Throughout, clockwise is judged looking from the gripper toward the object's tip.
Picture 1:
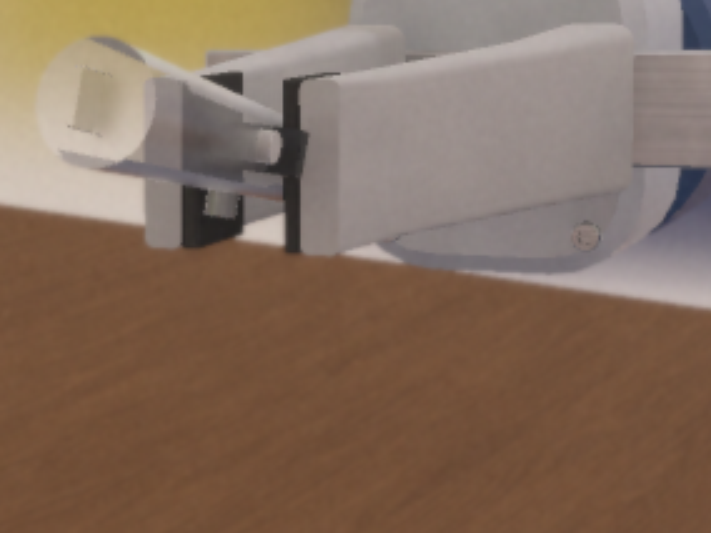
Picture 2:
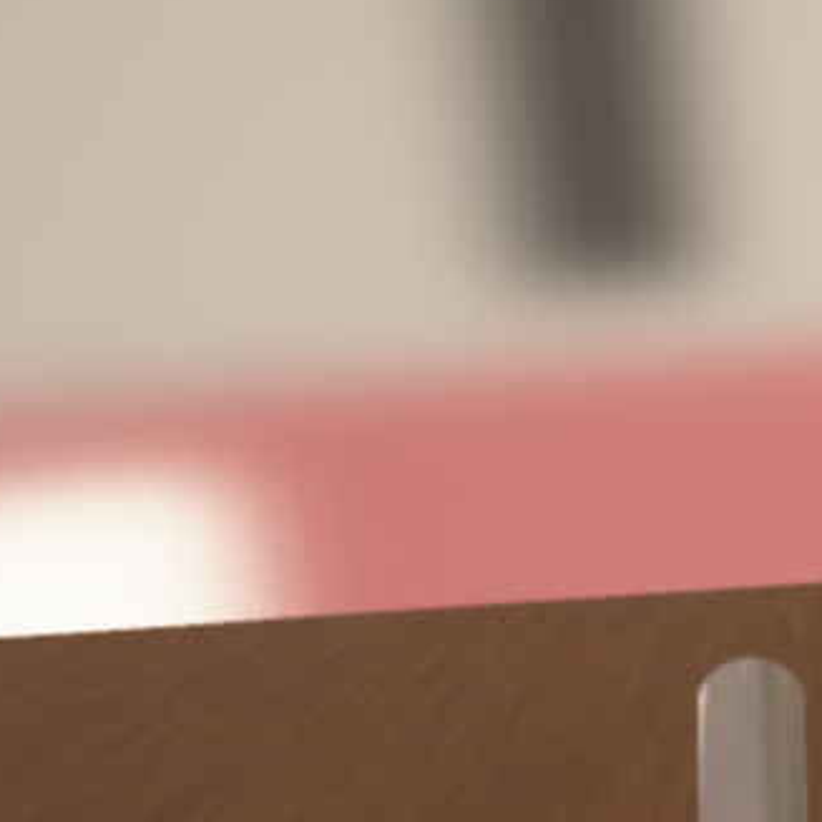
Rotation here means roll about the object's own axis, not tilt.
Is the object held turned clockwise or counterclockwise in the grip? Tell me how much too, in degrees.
Counterclockwise, 6°
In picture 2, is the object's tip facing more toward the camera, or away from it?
Away
